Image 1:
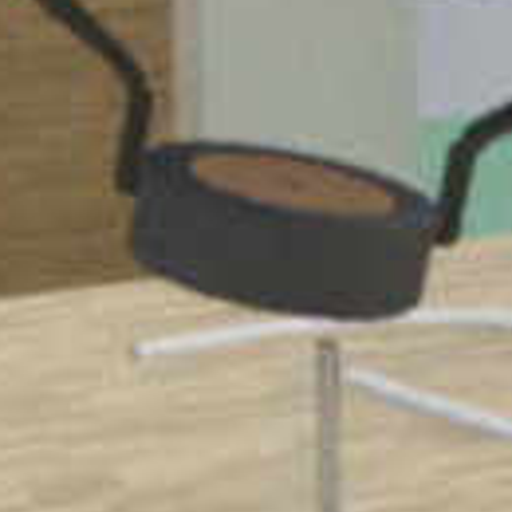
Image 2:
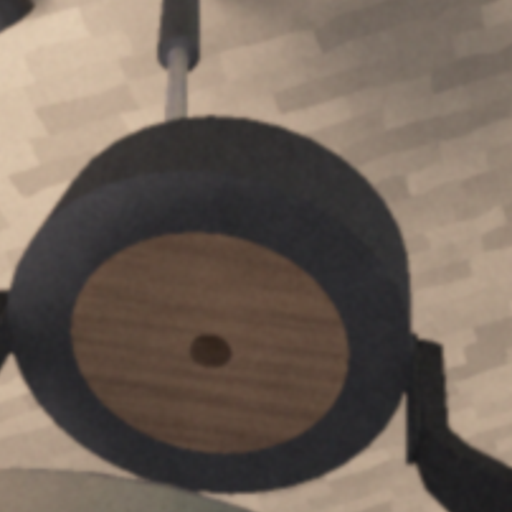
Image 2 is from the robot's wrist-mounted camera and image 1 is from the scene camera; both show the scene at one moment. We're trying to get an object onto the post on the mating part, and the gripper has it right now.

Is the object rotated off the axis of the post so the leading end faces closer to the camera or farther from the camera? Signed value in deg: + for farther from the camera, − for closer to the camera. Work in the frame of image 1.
1
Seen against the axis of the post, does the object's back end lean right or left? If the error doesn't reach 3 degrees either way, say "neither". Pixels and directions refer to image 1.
right
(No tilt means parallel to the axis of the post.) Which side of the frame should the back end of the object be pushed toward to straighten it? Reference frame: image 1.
Left
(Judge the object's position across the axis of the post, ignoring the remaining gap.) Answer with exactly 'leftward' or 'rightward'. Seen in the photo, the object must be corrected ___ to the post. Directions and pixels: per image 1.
rightward
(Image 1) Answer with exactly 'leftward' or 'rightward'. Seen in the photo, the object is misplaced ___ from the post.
leftward
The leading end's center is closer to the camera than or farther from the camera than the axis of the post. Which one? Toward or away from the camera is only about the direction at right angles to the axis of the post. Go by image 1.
farther
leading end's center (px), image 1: (274, 274)
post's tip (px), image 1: (327, 343)
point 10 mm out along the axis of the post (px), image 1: (326, 291)
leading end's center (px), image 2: (231, 278)
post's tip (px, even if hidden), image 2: (171, 215)
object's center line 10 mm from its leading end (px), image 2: (220, 318)
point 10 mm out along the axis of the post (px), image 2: (169, 251)
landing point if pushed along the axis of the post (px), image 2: (229, 231)
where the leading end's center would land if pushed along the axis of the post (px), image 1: (275, 341)
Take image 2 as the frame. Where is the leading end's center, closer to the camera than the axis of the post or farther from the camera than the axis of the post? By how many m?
0.0033 m farther
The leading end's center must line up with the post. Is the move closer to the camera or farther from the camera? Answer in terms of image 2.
closer
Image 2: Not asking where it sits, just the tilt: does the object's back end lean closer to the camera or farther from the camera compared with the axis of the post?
closer
